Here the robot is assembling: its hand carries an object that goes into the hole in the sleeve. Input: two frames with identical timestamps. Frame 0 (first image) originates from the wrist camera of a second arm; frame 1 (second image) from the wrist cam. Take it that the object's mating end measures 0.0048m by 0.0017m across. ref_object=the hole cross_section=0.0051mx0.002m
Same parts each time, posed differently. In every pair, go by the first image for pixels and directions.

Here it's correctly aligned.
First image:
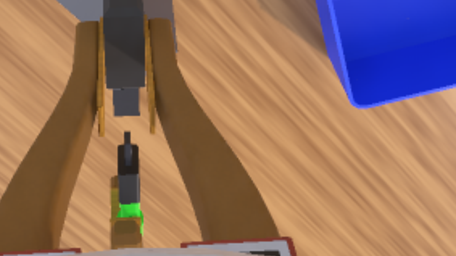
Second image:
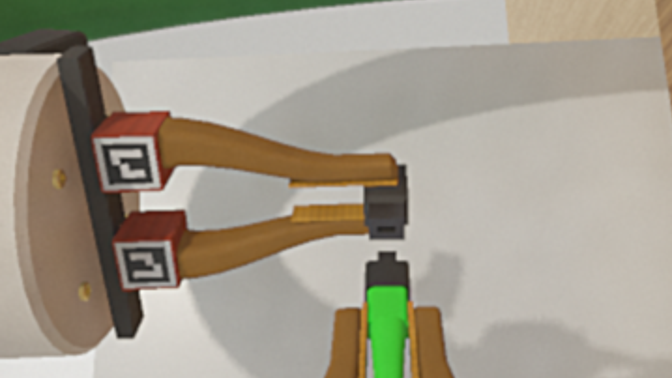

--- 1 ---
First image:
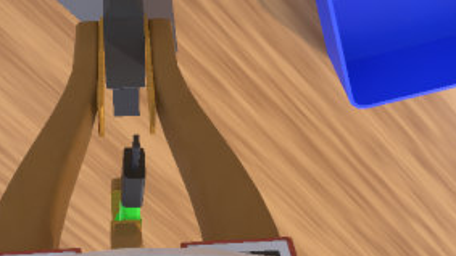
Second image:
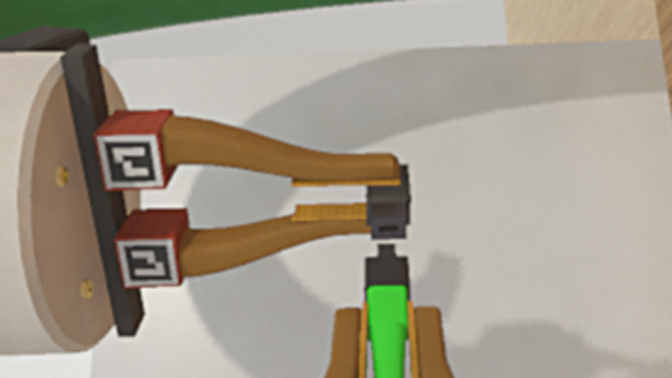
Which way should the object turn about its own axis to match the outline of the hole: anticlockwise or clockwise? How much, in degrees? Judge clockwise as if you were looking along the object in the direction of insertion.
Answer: 0°
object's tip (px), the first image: [136, 141]

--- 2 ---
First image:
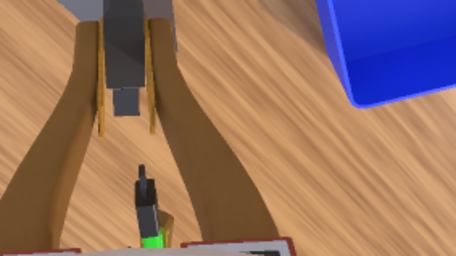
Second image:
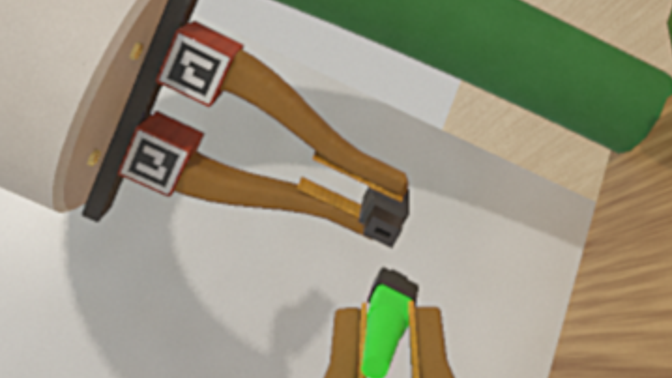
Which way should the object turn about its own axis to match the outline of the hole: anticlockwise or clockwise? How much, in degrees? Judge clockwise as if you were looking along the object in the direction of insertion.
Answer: clockwise, 1°
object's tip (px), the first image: [141, 170]

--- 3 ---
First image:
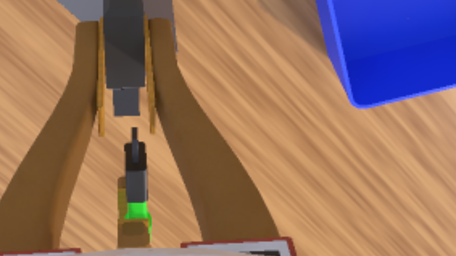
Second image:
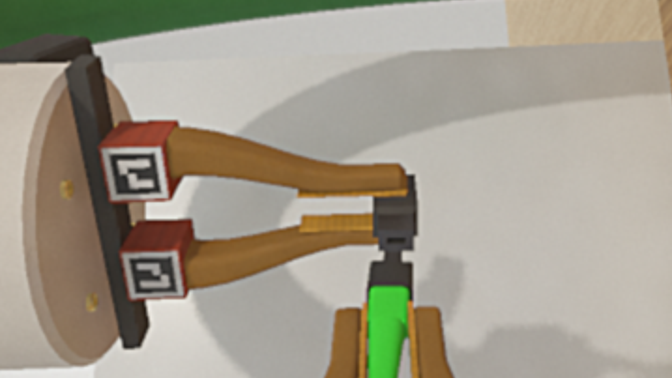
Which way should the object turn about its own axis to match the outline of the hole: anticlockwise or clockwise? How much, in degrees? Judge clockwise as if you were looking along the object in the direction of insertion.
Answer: 0°
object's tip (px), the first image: [134, 133]

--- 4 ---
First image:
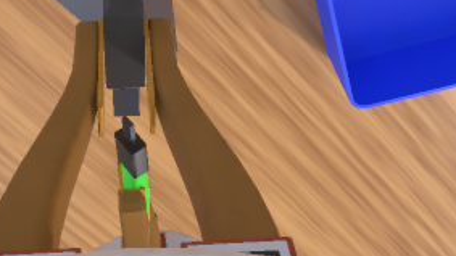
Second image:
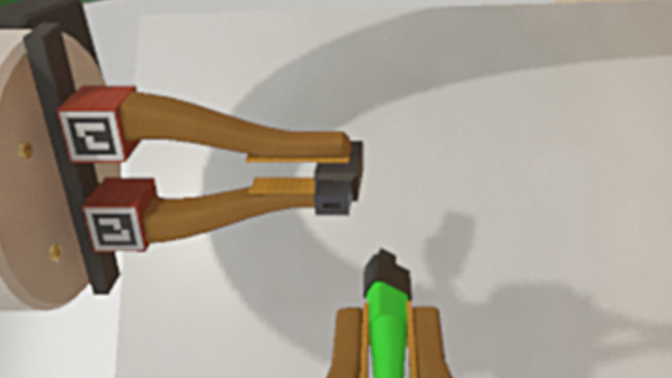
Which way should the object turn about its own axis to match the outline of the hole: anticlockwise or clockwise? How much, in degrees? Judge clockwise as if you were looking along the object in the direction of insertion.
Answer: anticlockwise, 32°
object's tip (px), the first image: [127, 121]
